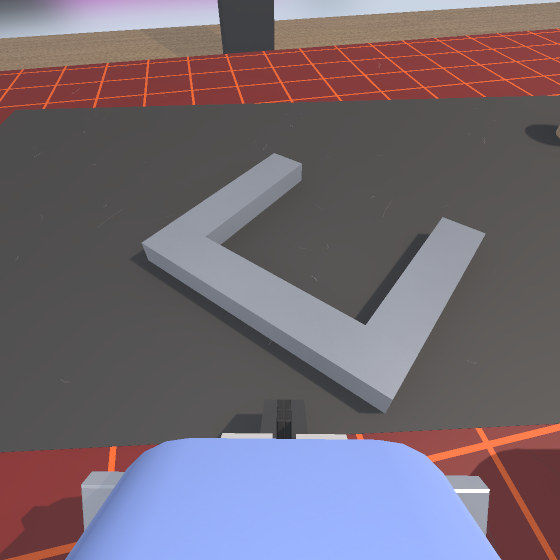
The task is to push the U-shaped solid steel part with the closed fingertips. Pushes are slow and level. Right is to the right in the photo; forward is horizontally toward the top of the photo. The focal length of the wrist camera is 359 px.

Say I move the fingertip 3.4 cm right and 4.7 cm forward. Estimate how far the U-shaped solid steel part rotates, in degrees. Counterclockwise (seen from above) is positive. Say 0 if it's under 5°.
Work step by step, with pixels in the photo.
The push goes from [284, 420] to [356, 319].
In the photo, it goes mostly up.
The center of mass is at [300, 261].
The push's line passes right of the center of mass.
Pushing up, right of the center of mass, turns it counterclockwise.
Answer: 16

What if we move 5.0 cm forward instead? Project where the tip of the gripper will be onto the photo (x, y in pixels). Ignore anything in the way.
[283, 313]

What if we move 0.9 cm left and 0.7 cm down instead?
[262, 427]

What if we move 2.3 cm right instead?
[343, 419]

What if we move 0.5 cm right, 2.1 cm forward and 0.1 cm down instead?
[295, 371]
